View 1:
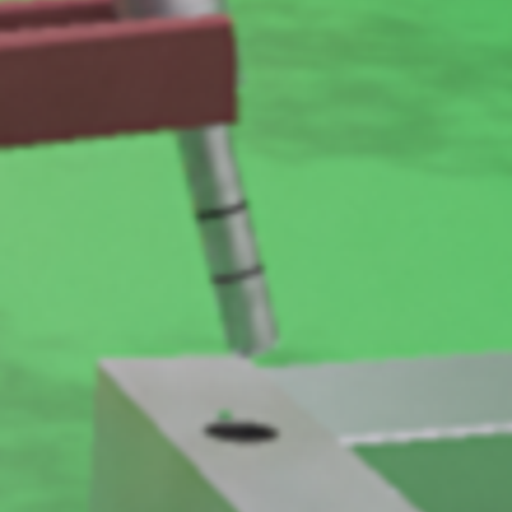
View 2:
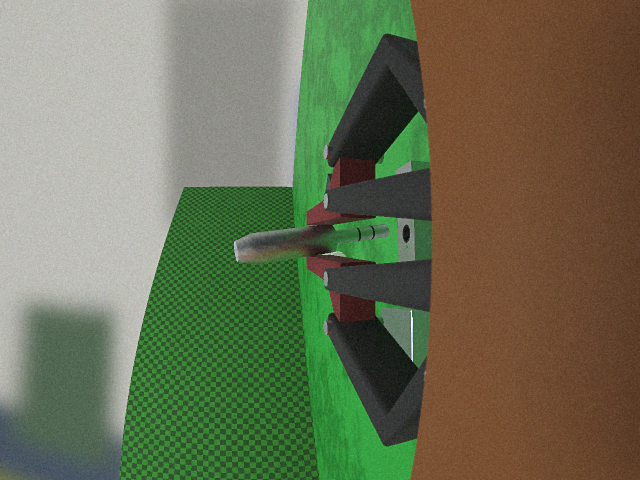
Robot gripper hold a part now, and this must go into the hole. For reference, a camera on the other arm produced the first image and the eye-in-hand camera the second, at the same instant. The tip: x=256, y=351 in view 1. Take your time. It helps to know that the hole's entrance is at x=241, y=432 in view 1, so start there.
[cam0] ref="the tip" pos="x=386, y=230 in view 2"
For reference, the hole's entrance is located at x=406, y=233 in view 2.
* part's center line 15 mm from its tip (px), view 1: x=225, y=225
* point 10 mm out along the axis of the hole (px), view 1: x=246, y=348
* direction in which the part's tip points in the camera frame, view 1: [0.24, 0.94, 0.23]
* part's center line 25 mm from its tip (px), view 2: x=340, y=236
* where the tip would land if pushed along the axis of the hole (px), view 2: x=405, y=230
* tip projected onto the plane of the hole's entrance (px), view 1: x=250, y=436

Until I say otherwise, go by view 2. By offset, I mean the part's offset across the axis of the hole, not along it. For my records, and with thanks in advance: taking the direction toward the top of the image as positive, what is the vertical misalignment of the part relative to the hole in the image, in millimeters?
+2 mm

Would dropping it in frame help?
Yes

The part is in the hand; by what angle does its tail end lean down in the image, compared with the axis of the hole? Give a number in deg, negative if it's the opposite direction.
7

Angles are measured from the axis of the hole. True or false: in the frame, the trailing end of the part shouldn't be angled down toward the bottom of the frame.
True

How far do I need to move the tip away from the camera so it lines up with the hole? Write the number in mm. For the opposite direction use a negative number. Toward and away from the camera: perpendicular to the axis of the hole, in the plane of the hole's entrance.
-1

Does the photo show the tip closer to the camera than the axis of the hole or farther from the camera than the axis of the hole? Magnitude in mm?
1 mm farther

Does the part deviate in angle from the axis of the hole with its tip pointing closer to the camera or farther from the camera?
farther

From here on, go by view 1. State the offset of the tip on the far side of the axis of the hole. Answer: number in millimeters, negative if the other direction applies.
-1

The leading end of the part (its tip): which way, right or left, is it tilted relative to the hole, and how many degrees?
Right, 17°

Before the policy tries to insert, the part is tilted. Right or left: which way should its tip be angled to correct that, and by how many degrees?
Left, 17 degrees
